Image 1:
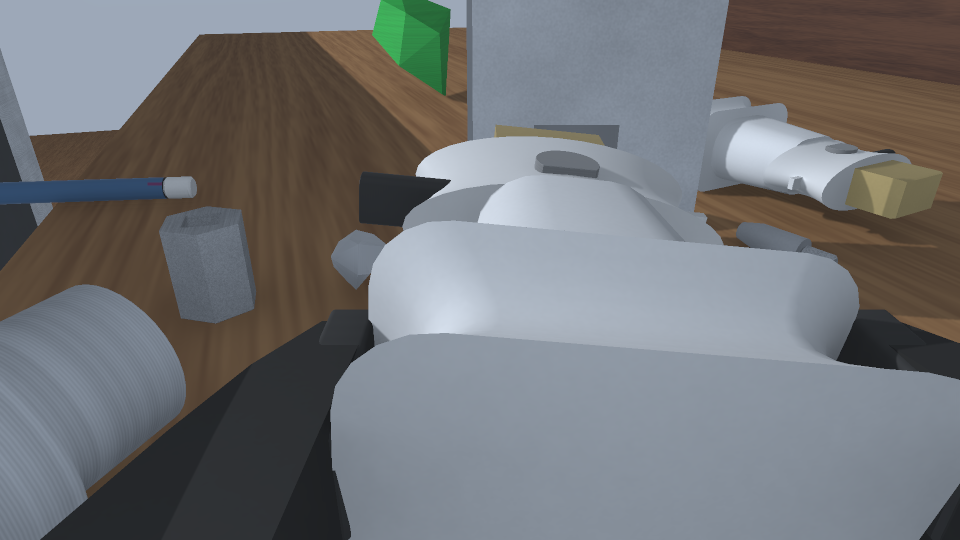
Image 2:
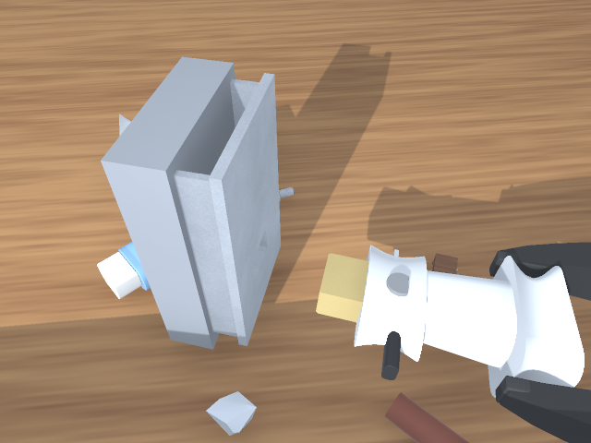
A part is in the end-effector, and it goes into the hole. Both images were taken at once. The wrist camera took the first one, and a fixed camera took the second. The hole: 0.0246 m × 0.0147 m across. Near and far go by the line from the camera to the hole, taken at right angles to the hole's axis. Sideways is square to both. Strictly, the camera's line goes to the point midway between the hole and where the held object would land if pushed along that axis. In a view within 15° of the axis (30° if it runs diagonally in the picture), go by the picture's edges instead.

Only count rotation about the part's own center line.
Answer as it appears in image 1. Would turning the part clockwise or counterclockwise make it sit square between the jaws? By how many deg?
6° counterclockwise

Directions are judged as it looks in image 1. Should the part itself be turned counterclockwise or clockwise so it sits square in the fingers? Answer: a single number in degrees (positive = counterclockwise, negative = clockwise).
6

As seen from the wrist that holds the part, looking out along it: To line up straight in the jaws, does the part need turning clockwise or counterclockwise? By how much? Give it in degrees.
6° counterclockwise
